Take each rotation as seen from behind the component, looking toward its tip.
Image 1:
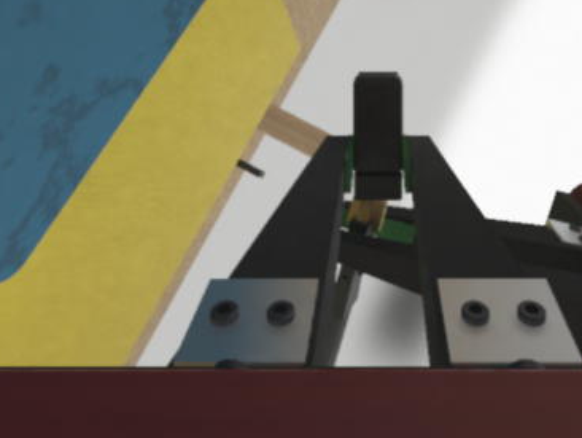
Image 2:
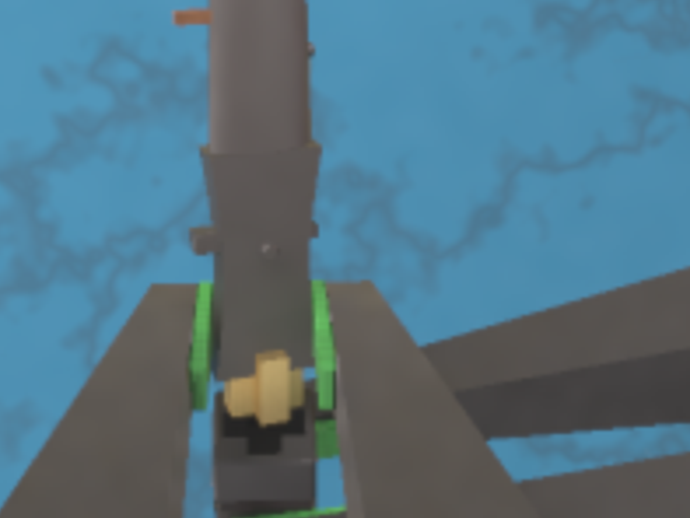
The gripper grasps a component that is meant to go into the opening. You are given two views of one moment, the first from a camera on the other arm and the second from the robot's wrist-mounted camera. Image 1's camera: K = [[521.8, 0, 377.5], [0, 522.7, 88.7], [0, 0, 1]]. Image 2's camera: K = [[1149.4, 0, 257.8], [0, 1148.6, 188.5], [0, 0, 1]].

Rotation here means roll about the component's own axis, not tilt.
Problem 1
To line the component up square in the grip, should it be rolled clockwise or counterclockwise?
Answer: clockwise

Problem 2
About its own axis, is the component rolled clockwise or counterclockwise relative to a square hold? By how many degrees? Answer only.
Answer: counterclockwise, 16.9 degrees

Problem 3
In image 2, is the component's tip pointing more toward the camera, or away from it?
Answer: away
